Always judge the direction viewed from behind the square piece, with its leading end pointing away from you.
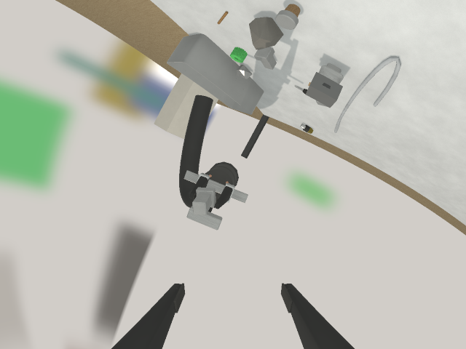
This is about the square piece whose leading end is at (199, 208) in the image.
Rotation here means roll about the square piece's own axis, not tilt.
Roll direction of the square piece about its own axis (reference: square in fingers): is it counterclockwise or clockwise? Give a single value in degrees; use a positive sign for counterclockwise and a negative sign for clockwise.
-22
